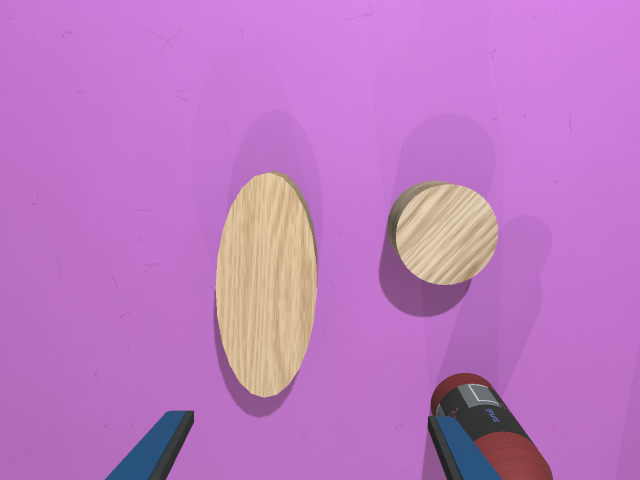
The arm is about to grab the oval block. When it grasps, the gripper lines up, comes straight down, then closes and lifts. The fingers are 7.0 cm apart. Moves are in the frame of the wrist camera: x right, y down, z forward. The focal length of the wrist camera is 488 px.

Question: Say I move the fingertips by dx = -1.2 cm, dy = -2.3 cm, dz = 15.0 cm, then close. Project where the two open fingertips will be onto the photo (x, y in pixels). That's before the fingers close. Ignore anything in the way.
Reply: [238, 289] and [353, 291]

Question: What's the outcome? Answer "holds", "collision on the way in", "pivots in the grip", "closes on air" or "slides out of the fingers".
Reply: collision on the way in
